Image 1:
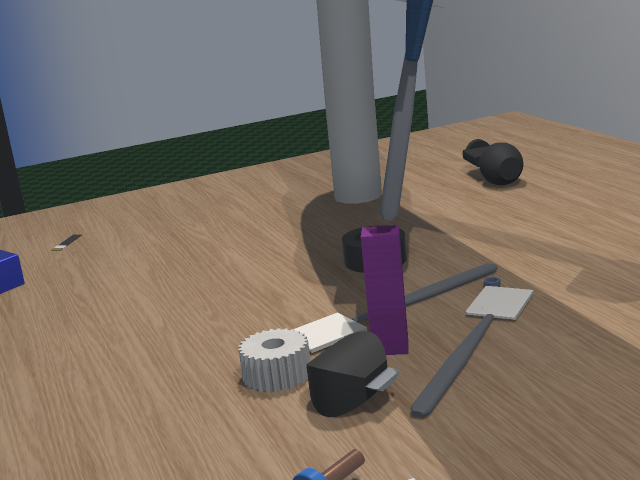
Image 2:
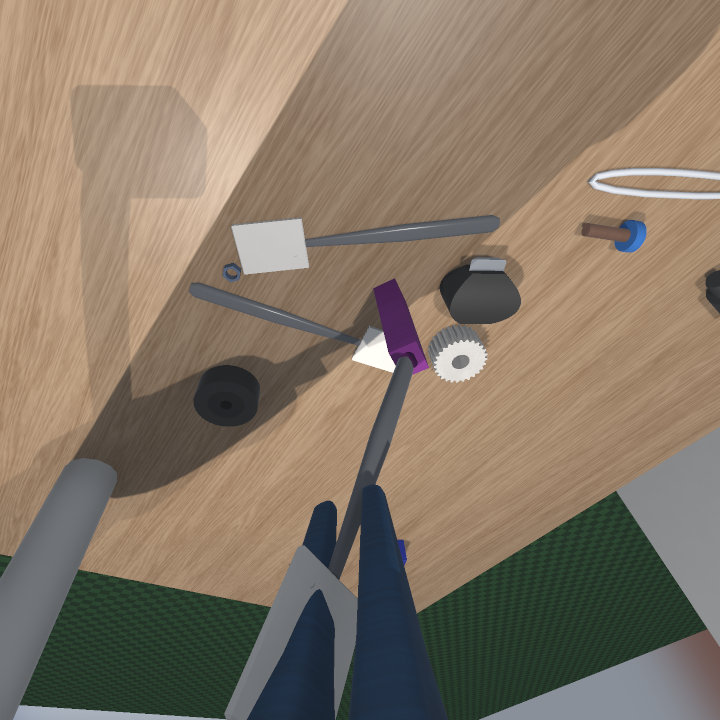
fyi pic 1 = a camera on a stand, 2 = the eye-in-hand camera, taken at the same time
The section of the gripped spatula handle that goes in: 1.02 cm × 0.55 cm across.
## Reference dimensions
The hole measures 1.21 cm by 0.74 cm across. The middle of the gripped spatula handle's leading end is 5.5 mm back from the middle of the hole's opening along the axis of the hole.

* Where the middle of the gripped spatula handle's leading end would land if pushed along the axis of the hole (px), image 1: (388, 230)
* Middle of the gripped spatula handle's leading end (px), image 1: (388, 220)
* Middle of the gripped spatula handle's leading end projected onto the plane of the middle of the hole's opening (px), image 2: (405, 354)
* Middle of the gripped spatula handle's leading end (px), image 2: (407, 361)
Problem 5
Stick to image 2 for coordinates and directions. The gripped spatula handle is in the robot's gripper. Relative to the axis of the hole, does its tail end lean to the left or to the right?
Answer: Left
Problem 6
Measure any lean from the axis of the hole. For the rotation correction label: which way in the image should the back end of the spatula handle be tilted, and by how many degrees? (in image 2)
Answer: Right, 19°
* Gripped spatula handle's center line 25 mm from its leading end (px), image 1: (394, 173)
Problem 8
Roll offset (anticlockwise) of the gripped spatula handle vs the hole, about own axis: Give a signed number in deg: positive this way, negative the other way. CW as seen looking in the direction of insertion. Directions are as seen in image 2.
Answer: 11
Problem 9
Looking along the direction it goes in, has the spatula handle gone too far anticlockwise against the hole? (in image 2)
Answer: Yes
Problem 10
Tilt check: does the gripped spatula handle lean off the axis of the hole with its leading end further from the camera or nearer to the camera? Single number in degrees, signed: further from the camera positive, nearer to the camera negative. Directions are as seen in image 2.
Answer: 10
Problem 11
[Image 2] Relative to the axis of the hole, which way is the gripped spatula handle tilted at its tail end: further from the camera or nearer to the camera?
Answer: Nearer
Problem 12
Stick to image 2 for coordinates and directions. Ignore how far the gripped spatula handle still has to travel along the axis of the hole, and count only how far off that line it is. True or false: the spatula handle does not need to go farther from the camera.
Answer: False
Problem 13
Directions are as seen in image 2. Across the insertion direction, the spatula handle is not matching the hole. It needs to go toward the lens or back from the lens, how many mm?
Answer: Back from the lens, 5 mm.
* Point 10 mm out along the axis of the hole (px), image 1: (378, 213)
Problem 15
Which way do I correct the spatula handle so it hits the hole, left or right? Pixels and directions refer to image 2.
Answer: right
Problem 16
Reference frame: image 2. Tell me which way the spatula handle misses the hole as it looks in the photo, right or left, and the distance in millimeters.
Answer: Left, 1 millimeter
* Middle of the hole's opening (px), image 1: (380, 230)
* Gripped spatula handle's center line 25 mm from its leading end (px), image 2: (397, 390)
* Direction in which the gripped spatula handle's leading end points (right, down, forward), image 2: [0.28, -0.54, 0.79]
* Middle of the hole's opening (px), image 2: (409, 360)
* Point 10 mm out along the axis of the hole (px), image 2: (412, 372)
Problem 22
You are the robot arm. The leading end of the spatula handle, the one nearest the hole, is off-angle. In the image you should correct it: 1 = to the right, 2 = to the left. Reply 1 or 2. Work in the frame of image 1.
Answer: 1
